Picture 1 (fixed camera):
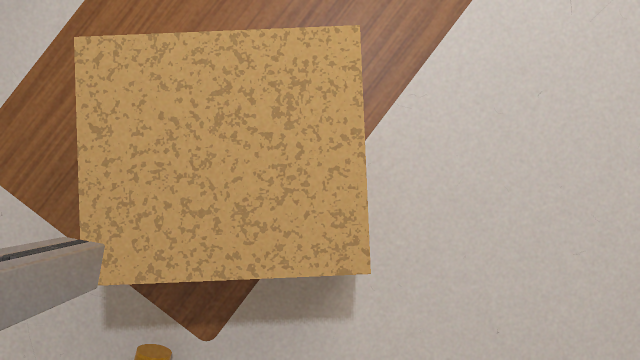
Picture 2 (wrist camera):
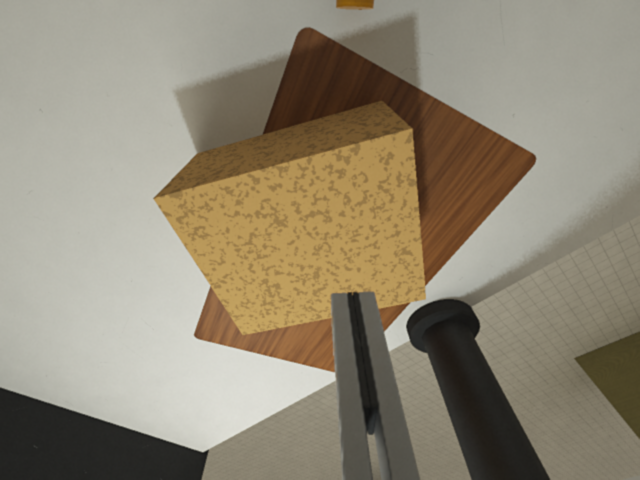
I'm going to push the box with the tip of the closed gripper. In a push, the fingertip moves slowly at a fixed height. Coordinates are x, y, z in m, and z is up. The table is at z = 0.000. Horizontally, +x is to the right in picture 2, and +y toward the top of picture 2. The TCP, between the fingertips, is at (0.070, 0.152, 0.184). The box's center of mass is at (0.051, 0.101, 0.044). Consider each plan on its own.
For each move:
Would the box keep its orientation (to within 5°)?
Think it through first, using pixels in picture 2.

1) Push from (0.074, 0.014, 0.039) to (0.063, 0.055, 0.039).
Center of mass: (308, 224)
Path: (331, 293) to (321, 262)
Looking along the push, its line passes 0.001 m left of the center of mass.
That leaves almost no lever to turn it.
Answer: Yes

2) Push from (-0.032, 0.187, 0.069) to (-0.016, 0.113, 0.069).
Center of mass: (308, 224)
Path: (169, 129) to (219, 229)
Looking along the push, its line passes 0.063 m right of the center of mass.
Pushing on the right turns it counterclockwise.
Answer: No
